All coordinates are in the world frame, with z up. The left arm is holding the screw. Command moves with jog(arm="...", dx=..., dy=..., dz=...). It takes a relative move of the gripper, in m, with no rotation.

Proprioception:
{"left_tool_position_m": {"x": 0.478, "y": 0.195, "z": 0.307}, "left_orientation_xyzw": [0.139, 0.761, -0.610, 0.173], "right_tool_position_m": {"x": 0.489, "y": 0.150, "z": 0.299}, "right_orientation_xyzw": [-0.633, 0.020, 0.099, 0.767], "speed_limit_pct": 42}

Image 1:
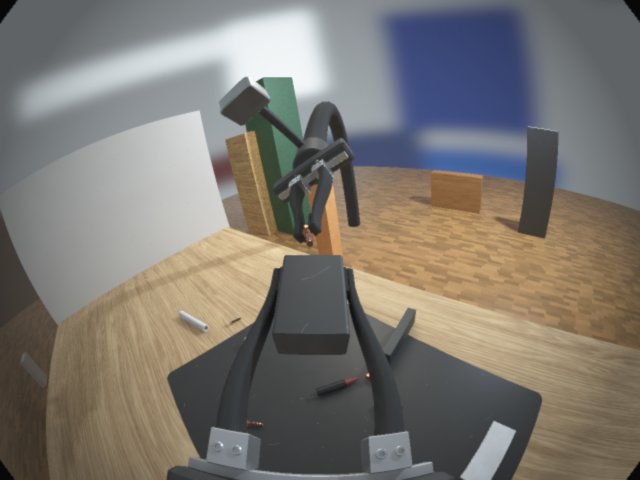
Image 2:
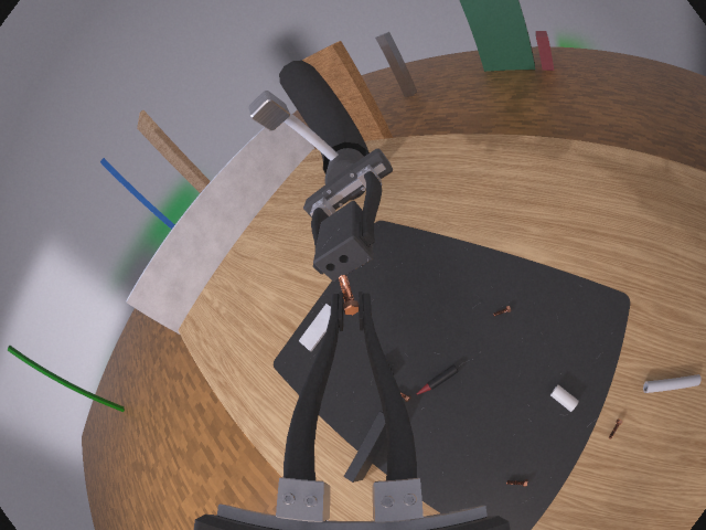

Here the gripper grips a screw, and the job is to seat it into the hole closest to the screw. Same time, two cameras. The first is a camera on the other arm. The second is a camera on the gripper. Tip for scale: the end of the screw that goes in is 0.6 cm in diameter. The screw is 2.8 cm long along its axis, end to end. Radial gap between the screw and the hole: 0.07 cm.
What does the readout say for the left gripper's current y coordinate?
0.195 m
